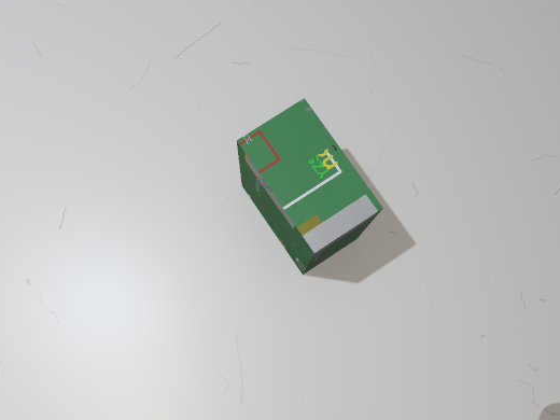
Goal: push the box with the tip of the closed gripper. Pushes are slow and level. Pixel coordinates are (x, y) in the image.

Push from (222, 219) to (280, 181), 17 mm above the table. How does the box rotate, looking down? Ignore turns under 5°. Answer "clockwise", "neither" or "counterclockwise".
clockwise

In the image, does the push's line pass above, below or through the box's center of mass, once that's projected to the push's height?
Above it

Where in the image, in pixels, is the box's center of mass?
(303, 195)

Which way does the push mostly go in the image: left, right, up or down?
right
